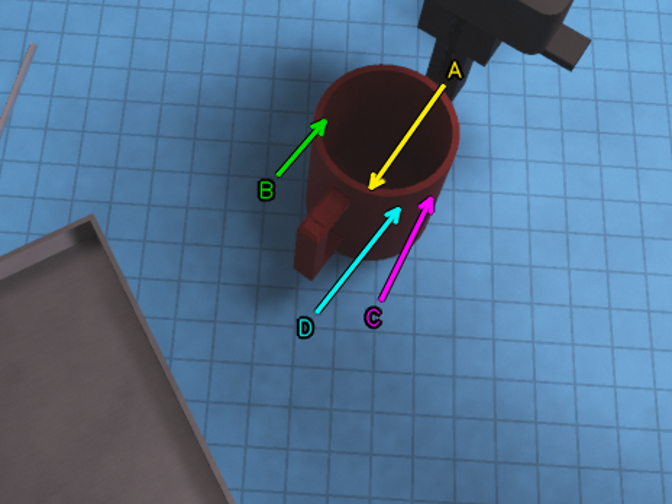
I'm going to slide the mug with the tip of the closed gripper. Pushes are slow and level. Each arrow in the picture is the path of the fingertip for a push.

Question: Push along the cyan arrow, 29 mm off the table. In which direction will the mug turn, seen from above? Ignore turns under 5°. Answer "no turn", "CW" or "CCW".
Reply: CCW
